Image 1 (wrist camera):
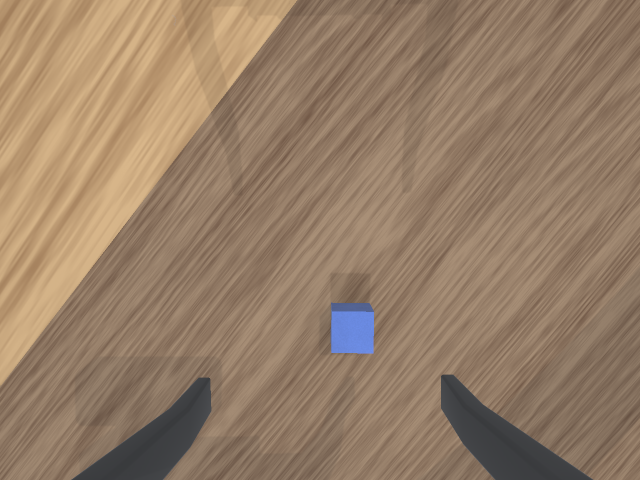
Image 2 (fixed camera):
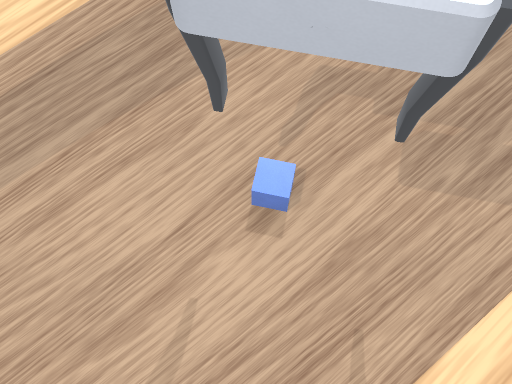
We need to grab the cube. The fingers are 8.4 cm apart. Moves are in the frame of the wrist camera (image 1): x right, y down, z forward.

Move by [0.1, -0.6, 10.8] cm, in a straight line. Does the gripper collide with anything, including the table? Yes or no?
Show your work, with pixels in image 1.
Path of the gripper's tip: [325, 393] to [324, 321]
Height above the table: 10.2 cm to -0.6 cm
After 10.2 cm, a finger hits the table at [254, 314].
Answer: Yes
